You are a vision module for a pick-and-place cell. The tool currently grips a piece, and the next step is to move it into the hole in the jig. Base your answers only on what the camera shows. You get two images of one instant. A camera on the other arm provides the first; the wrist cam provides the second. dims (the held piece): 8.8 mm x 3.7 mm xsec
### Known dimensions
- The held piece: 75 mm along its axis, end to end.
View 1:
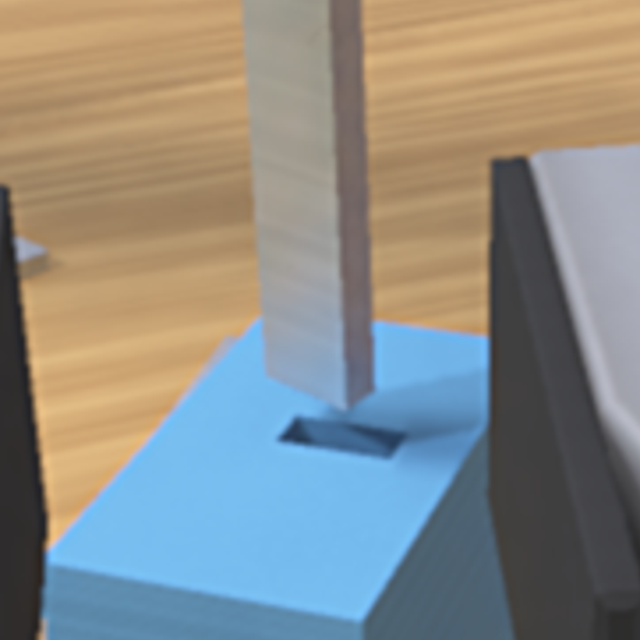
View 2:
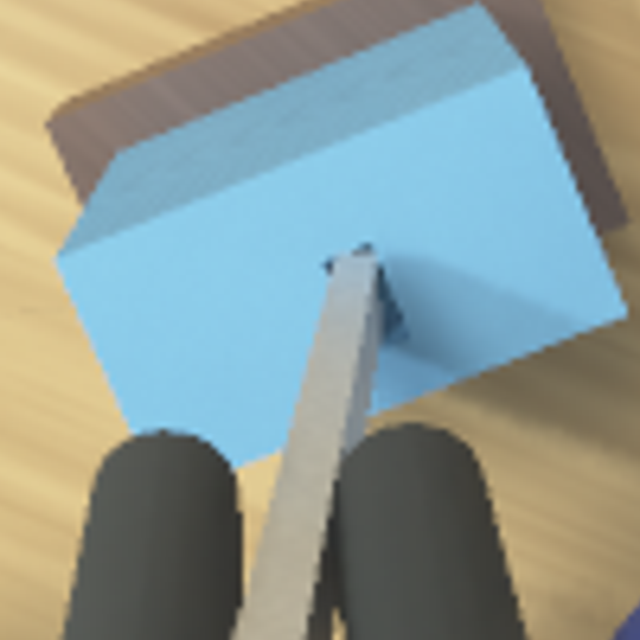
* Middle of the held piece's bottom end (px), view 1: [320, 385]
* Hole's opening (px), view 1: [342, 437]
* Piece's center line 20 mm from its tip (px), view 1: [309, 165]
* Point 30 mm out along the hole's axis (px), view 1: [339, 92]
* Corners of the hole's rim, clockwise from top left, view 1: [296, 415], [409, 432], [390, 460], [275, 441]
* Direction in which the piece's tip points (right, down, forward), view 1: [0.05, 0.87, 0.49]
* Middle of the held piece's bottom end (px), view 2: [358, 296]
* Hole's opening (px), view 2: [366, 300]
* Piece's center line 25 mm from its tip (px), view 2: [338, 393]
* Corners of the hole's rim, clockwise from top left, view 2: [322, 262], [370, 243], [411, 338], [362, 357]
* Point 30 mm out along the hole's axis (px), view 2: [375, 405]
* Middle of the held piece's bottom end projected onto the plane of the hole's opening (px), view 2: [358, 283]
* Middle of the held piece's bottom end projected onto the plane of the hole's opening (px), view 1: [320, 434]

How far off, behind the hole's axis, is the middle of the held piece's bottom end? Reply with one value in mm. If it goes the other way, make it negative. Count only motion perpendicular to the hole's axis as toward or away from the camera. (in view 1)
+0.5

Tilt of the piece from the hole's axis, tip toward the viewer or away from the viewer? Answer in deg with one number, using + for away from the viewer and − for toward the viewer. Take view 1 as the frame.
+5

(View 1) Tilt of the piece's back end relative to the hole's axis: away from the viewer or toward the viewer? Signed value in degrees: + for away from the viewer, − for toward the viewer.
-5

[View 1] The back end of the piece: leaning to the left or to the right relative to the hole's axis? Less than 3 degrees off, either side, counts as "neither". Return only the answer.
neither

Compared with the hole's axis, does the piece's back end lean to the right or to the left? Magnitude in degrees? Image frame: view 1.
2 degrees left

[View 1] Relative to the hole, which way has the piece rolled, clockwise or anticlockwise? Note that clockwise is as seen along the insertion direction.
Clockwise

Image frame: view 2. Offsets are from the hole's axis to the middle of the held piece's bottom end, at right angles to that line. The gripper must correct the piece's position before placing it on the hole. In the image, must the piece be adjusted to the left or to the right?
To the right

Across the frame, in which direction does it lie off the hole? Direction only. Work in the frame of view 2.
left

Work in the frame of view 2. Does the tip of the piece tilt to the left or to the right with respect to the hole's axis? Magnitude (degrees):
5 degrees right

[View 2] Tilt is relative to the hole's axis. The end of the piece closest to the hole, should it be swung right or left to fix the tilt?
It should be swung left.
